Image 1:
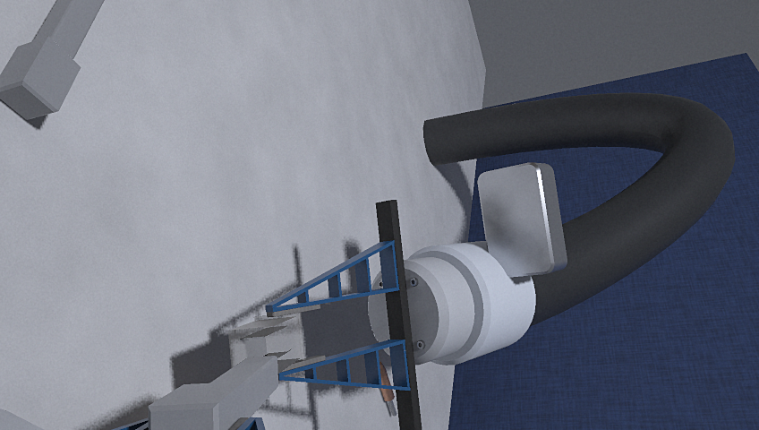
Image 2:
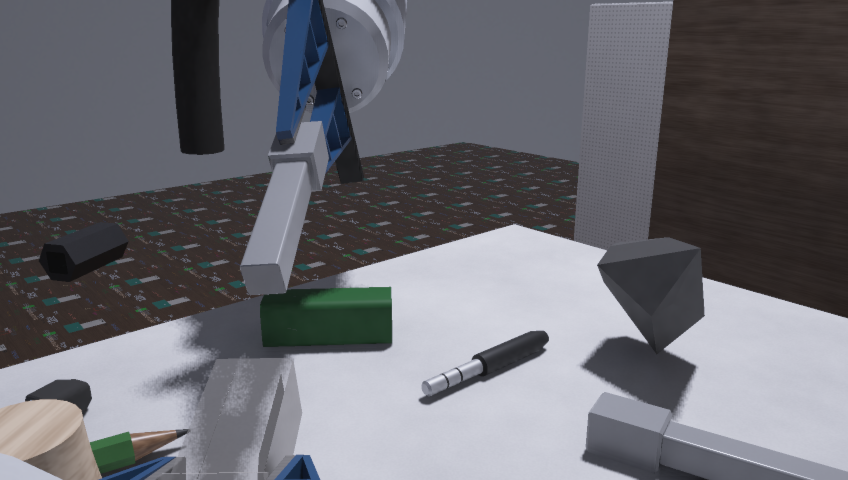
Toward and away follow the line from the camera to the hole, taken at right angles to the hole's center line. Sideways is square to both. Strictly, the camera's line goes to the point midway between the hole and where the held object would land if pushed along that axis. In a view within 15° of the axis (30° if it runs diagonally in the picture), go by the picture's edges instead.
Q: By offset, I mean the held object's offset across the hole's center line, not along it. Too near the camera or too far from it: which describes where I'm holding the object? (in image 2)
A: Too near the camera.
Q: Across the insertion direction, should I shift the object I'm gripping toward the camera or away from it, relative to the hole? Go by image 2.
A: I should shift it away from the camera.
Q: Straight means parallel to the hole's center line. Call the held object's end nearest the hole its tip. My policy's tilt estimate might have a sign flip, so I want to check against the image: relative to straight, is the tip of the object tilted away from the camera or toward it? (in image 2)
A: The tip is tilted away from the camera.
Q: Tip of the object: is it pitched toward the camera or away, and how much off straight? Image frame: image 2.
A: Away, 6°
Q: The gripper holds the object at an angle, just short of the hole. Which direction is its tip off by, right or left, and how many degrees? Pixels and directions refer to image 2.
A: Right, 2 degrees
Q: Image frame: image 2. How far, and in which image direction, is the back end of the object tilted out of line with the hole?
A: 2° to the left
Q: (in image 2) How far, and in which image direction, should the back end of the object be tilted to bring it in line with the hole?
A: 2° to the right
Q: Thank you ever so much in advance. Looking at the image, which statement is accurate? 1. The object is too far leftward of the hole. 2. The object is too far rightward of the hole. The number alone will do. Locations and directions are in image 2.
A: 1
